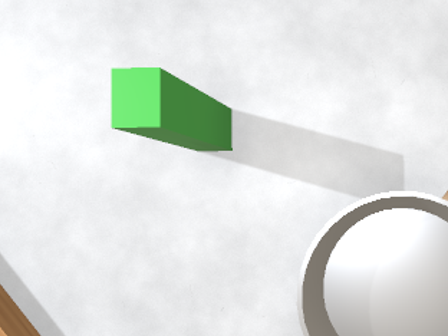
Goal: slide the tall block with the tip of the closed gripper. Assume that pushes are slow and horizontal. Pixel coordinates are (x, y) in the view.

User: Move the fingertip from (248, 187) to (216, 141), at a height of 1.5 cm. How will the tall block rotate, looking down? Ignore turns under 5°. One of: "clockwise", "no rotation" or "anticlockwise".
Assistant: no rotation
